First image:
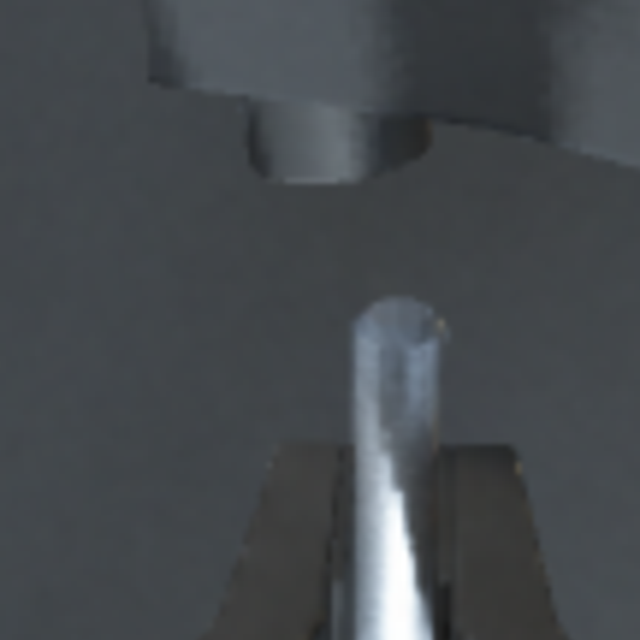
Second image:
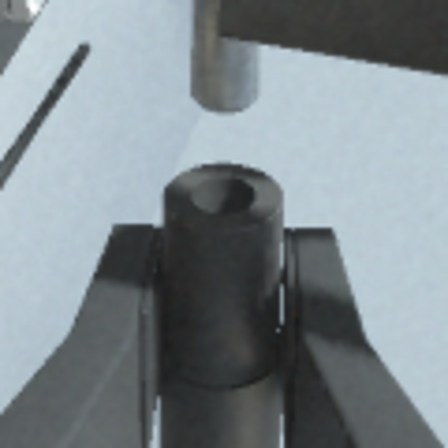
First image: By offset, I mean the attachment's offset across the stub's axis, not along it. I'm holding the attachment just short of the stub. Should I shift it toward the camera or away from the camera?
I should shift it toward the camera.
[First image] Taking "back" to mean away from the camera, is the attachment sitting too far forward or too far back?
too far back
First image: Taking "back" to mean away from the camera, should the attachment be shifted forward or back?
forward
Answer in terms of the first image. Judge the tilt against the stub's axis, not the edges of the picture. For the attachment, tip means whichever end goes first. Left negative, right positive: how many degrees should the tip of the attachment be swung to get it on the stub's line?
-8°
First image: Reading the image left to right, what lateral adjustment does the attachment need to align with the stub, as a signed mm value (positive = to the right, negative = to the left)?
+5 mm
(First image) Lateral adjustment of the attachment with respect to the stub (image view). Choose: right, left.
Right
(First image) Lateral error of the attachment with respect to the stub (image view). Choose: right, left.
Left
